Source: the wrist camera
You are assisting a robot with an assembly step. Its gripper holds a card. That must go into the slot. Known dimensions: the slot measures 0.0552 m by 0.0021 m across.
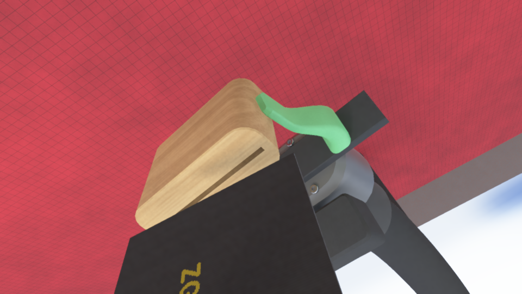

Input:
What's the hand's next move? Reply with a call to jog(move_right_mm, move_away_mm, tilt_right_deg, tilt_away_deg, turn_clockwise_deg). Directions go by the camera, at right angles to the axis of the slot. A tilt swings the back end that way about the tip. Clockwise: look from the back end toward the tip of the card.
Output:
jog(0.3, 21.7, -2, 1, -12)
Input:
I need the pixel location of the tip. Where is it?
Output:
[207, 198]
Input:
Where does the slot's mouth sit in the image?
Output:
[209, 190]
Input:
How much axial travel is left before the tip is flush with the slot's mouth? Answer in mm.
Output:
28 mm
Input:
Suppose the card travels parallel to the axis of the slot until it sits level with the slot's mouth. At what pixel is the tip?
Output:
[212, 143]
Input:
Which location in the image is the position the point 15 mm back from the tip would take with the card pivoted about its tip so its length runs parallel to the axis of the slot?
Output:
[204, 241]
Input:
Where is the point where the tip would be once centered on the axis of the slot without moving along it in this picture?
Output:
[204, 249]
